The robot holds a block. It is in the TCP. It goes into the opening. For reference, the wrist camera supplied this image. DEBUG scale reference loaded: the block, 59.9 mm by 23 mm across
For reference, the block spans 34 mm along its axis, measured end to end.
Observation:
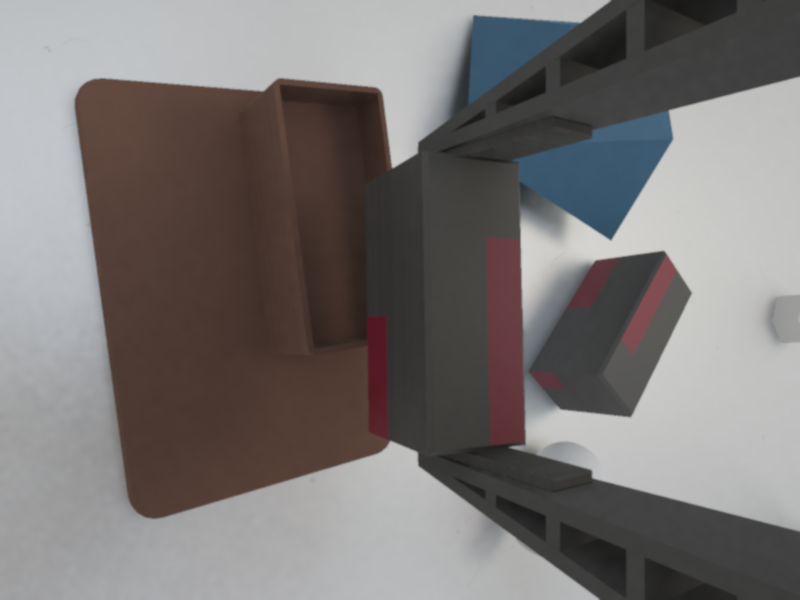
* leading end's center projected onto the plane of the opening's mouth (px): (382, 309)

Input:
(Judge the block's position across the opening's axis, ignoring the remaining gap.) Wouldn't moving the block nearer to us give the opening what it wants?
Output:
Yes

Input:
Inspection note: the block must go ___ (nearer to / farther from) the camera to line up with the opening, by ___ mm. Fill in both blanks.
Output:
Nearer to, 4.3 mm
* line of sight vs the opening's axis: 31°
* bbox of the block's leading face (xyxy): [367, 189, 447, 427]
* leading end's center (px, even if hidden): (408, 307)

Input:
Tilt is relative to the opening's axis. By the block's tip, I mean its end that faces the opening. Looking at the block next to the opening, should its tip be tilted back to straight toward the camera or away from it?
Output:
Its tip should be tilted back toward the camera.

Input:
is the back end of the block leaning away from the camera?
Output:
no
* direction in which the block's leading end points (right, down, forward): [-0.41, 0.04, 0.91]
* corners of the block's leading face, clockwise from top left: (367, 189), (442, 195), (447, 420), (371, 427)
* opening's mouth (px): (347, 215)

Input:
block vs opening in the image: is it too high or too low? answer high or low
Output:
low

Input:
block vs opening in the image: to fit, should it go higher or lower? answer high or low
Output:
high
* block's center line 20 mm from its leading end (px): (446, 304)
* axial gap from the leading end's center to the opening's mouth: 12.0 mm

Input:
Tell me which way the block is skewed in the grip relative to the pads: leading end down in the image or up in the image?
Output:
down

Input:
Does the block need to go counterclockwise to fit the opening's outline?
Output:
Yes

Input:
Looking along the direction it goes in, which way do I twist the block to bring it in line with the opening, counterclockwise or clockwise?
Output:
Twist it 7° counterclockwise.
